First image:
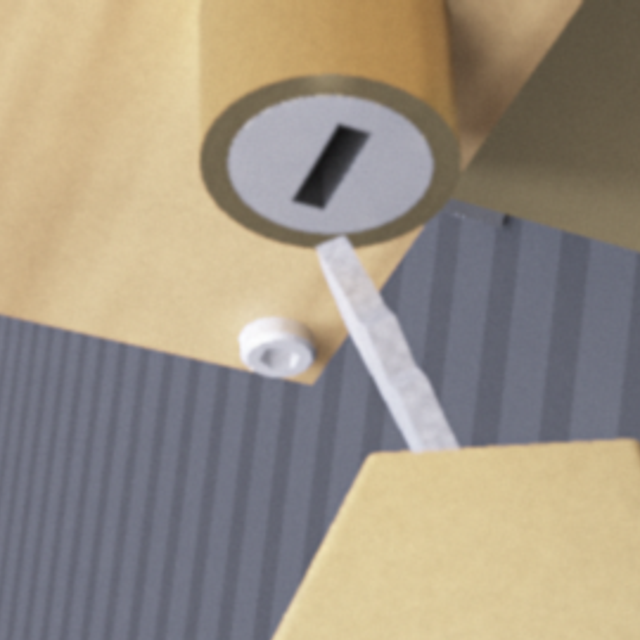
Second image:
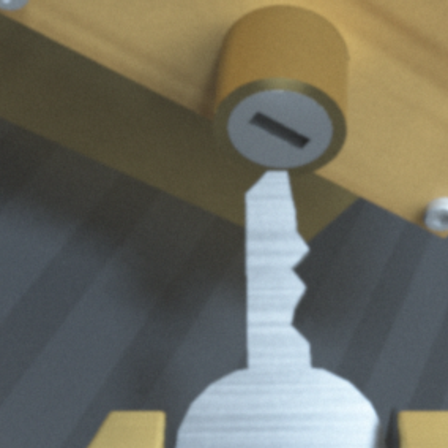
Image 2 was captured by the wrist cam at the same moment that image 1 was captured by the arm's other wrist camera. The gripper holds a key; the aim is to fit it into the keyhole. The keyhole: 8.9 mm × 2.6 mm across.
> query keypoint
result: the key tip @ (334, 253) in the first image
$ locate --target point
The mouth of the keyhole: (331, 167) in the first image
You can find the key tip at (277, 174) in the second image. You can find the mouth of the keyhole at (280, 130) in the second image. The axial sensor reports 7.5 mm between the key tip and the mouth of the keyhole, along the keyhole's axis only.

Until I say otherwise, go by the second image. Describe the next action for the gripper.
Swing the key's back end 4.2 degrees to the left and 20.2 degrees toward the viewer, pivoting on its tip. Twist it 33.5 degrees clockwise, as seen from its back end. Then push it straight in.
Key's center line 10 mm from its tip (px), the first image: (388, 355)
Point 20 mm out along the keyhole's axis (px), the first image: (340, 405)
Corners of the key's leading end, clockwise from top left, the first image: (316, 247), (344, 235), (351, 259), (324, 271)
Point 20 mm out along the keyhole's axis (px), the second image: (272, 251)
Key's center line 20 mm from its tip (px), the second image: (279, 322)
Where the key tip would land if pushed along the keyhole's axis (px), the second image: (280, 130)
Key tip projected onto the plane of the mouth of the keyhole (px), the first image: (330, 167)
